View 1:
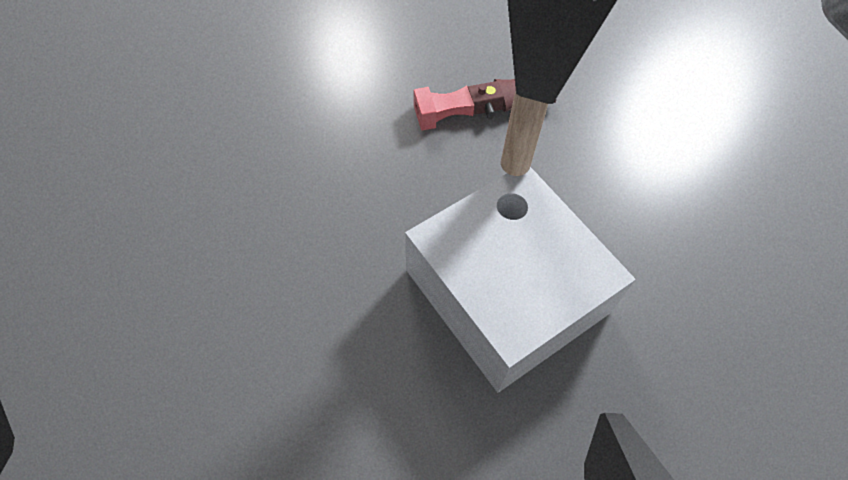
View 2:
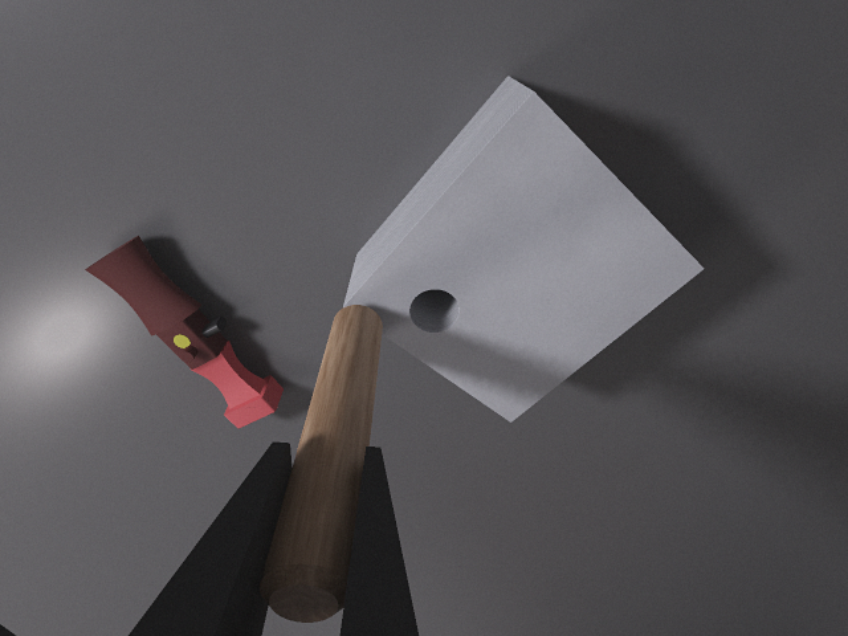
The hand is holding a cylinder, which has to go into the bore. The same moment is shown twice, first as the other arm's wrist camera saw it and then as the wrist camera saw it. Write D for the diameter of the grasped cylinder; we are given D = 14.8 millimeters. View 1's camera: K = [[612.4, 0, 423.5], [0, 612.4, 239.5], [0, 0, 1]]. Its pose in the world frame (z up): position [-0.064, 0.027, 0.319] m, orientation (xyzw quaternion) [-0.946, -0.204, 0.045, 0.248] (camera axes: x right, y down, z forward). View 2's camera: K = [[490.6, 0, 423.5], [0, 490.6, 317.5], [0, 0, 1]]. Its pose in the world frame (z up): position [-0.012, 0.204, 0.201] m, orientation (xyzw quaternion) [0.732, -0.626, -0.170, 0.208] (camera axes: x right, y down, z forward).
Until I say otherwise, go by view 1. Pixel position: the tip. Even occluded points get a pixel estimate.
[514, 166]
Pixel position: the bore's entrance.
[512, 206]
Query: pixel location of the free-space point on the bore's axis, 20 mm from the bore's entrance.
[518, 182]
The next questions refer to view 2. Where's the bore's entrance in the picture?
[434, 311]
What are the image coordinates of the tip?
[358, 322]
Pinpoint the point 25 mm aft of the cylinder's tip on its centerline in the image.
[348, 373]
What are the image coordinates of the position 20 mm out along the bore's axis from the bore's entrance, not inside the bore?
[436, 349]
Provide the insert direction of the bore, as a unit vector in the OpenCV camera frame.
[-0.01, -0.52, 0.86]
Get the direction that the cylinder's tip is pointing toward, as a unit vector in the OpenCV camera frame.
[-0.01, -0.52, 0.86]
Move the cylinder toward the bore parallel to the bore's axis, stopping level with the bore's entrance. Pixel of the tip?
[358, 321]
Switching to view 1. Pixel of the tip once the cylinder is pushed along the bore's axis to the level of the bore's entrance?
[514, 167]
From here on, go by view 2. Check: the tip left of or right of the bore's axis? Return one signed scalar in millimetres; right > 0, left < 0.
-22.6
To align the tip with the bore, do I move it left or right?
right
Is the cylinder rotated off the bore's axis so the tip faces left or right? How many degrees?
0°
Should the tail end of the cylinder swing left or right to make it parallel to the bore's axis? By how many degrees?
0°
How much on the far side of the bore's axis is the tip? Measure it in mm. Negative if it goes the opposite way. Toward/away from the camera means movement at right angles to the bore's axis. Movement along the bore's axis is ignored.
5.3
